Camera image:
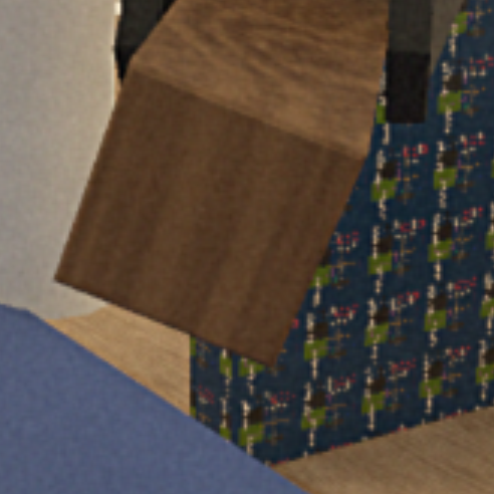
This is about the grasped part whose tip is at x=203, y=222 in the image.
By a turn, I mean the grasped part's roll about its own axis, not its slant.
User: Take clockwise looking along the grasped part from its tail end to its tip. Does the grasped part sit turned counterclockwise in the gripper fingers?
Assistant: yes
